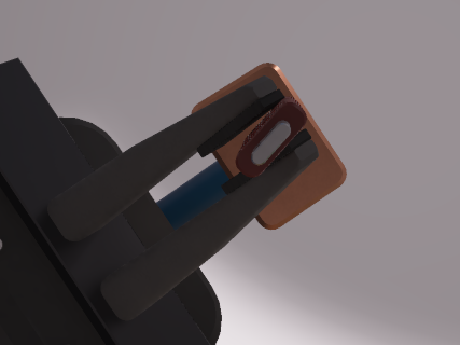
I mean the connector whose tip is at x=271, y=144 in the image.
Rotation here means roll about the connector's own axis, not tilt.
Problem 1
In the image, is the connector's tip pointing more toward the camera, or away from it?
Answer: toward
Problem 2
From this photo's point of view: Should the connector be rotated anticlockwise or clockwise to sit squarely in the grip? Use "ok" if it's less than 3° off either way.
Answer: clockwise
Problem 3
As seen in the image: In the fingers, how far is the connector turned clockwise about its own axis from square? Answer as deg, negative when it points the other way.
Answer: -15
